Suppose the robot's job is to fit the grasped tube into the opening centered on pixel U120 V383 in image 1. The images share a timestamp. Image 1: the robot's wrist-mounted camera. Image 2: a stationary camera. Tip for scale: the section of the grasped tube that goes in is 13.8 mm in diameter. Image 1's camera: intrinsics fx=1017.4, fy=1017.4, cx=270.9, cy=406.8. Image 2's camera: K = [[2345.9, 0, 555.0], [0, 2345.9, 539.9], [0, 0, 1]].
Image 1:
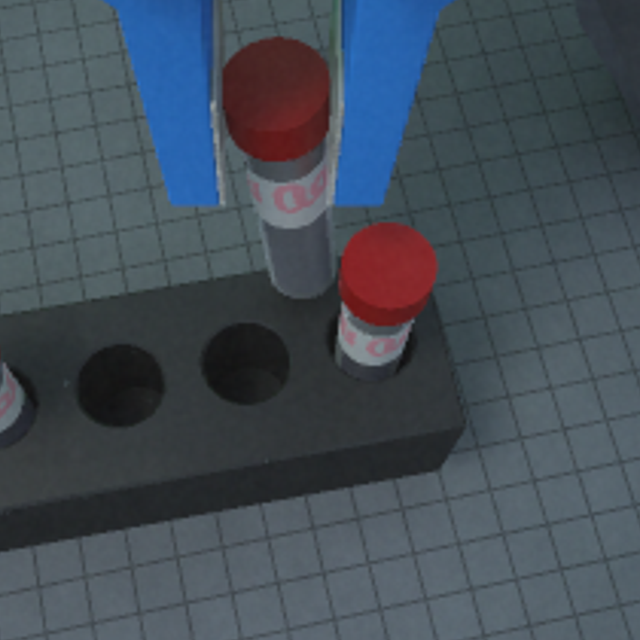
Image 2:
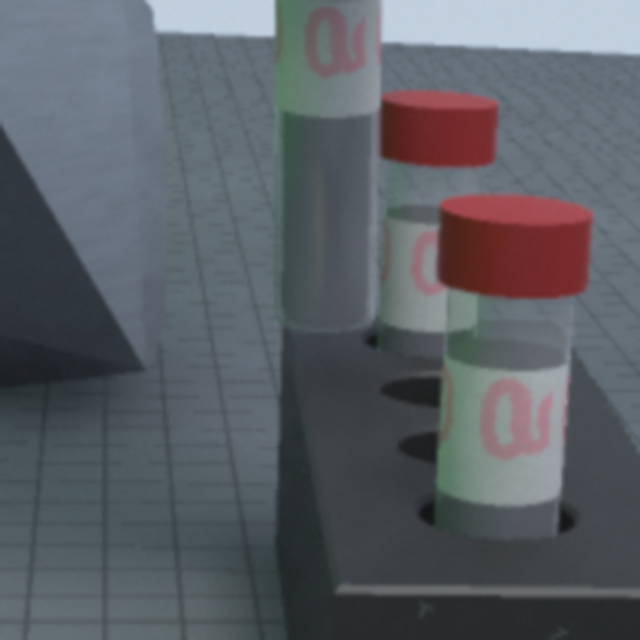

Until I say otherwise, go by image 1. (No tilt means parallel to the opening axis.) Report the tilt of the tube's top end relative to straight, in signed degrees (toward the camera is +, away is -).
-2°
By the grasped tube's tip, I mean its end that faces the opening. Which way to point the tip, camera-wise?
Away from the camera.
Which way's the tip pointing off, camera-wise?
Toward the camera.
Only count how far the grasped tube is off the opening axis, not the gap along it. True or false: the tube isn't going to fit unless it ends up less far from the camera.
True
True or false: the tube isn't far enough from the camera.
False
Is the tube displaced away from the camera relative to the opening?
Yes
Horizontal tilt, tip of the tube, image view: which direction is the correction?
Left
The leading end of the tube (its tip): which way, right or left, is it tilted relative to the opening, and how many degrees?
Right, 6°
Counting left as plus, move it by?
40.0 mm
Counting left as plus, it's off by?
-40.0 mm
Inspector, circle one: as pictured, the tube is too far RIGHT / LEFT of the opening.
Right
